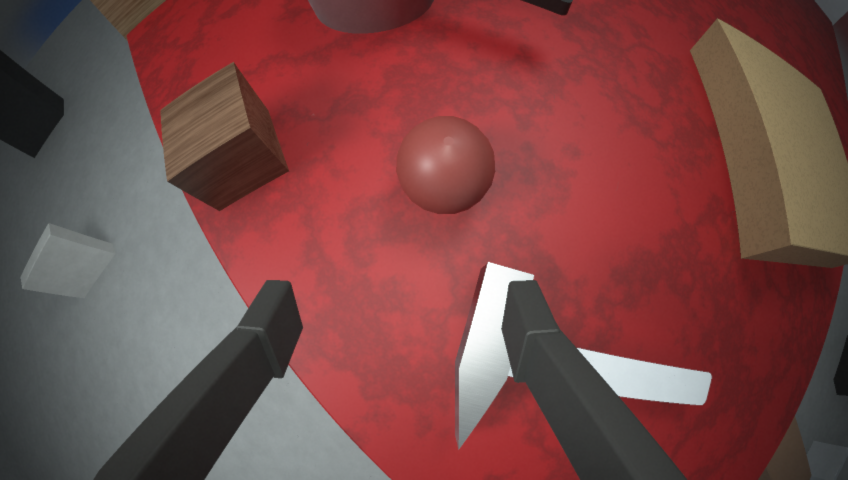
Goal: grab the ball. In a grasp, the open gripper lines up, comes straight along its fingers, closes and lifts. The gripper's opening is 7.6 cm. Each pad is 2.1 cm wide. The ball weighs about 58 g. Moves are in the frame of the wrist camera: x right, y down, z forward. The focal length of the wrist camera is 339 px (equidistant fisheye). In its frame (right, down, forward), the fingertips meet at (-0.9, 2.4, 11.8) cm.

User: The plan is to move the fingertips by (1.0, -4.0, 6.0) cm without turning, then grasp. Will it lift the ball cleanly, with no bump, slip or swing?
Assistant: No.

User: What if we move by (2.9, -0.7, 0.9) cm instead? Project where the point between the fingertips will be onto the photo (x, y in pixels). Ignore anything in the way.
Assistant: (475, 286)
